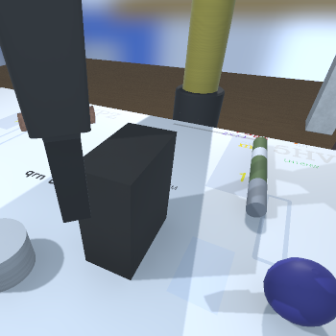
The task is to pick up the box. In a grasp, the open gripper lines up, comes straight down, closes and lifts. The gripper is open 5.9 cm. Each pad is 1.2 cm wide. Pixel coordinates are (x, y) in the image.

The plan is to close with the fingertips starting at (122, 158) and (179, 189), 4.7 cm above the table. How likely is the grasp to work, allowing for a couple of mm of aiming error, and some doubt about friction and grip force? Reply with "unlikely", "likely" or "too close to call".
likely
